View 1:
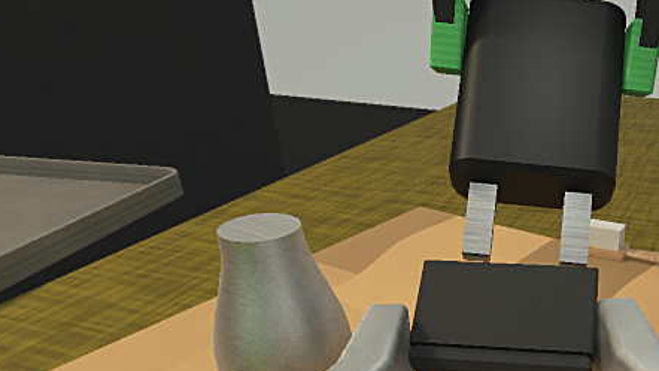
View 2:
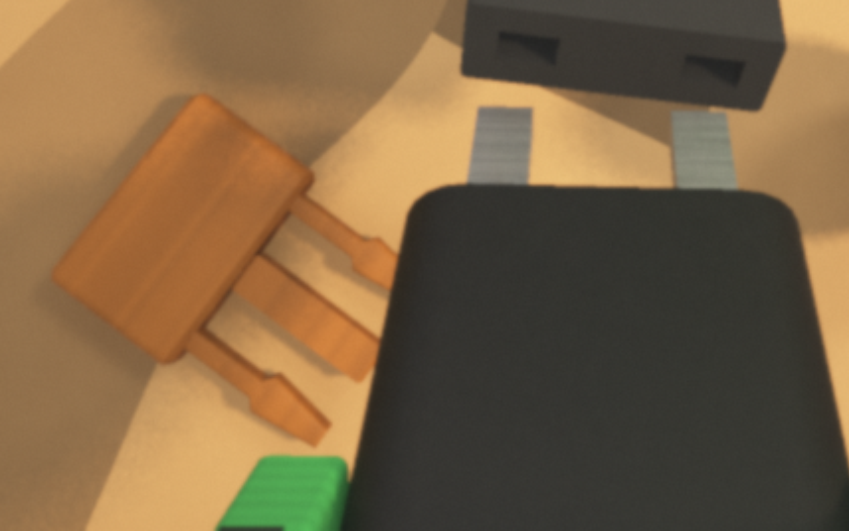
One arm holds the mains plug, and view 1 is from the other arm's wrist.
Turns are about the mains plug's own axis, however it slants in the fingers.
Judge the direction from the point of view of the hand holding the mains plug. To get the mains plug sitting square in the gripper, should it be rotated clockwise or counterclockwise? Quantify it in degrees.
Counterclockwise, 2 degrees

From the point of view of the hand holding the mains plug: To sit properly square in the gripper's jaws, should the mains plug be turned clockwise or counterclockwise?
Counterclockwise

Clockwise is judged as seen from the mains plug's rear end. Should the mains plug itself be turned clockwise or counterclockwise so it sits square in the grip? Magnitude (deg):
Counterclockwise, 2 degrees
